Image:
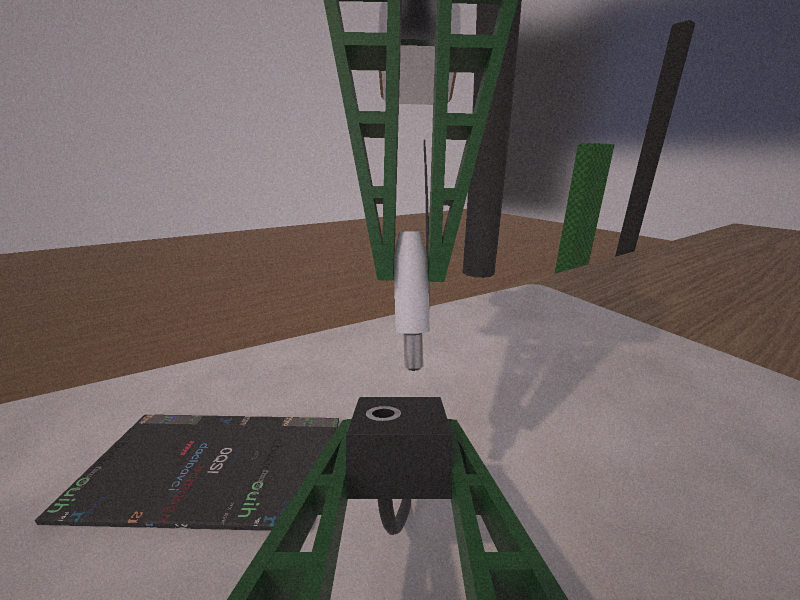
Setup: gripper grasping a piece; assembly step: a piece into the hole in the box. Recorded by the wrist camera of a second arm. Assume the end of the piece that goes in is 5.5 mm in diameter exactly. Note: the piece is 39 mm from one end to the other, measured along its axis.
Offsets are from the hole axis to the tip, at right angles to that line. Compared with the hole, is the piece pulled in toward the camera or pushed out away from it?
Pushed out

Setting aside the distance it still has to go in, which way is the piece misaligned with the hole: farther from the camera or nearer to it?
Farther

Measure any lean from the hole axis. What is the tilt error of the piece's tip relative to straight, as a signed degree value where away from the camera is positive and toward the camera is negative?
-2°

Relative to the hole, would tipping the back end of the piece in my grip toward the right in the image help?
Yes

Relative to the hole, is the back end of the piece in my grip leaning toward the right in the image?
No

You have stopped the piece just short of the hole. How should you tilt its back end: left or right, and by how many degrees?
Right, 2°

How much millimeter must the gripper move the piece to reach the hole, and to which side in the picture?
8.6 mm to the left

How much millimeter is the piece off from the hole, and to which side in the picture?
8.6 mm to the right

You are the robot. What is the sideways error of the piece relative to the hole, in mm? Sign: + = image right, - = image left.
+8.6 mm
